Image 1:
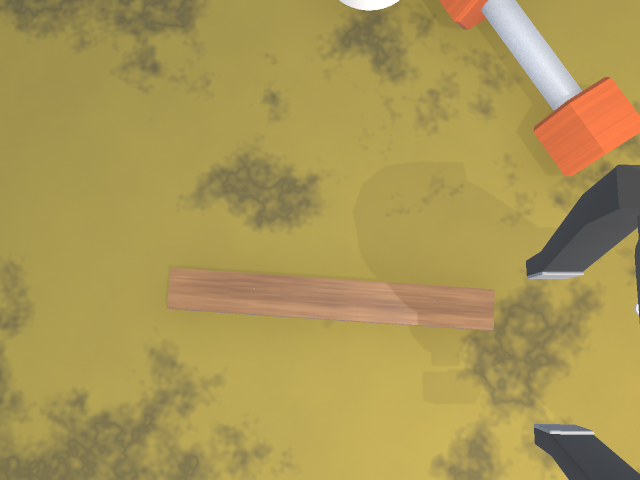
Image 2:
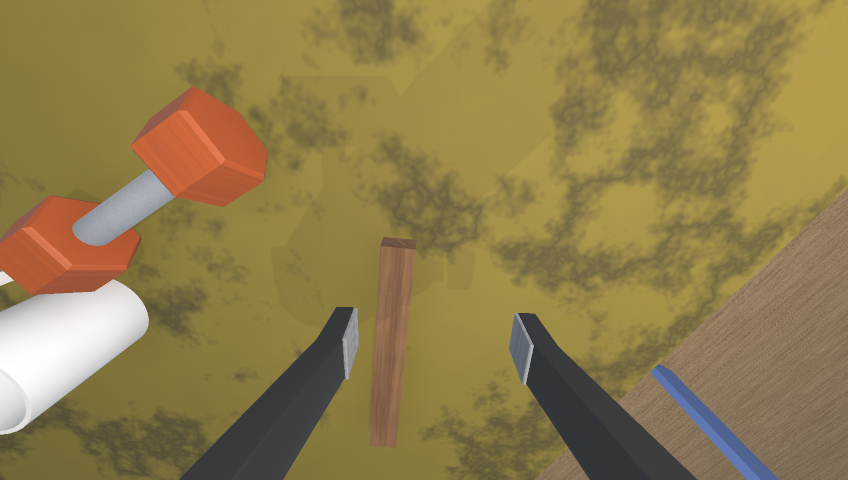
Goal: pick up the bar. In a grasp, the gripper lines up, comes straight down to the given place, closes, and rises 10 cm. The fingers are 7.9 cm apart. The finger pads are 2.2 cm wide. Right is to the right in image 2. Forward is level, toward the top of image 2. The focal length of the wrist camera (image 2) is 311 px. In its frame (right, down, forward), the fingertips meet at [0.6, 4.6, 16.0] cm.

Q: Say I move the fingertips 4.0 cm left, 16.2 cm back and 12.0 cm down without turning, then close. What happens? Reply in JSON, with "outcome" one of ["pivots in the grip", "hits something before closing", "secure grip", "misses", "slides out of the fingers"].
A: {"outcome": "secure grip"}

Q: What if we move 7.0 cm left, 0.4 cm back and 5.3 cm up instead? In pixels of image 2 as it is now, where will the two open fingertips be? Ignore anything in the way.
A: [134, 426] and [355, 432]

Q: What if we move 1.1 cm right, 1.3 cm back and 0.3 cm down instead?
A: [381, 343] and [528, 348]
